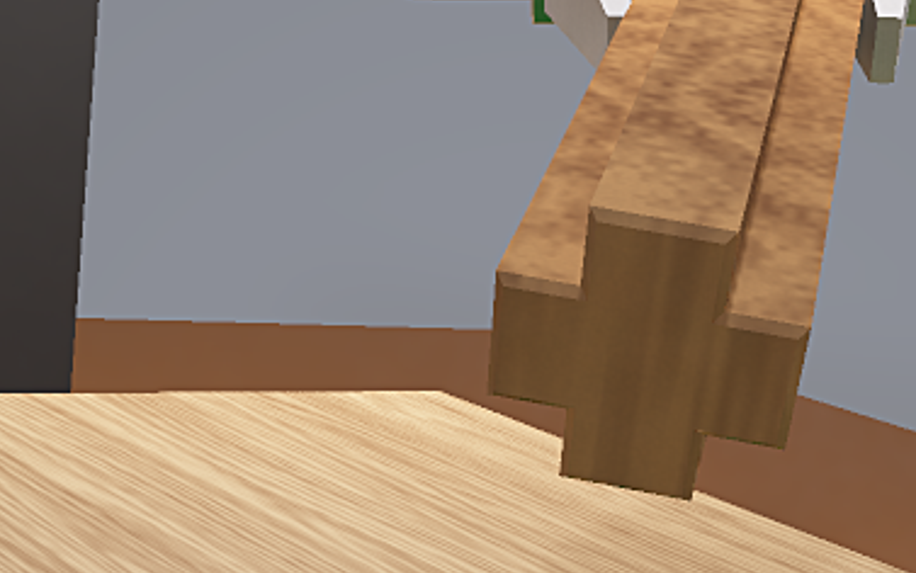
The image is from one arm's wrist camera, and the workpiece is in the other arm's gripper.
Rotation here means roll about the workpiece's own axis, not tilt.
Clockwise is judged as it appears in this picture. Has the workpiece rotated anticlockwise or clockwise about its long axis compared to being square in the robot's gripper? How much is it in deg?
5° clockwise
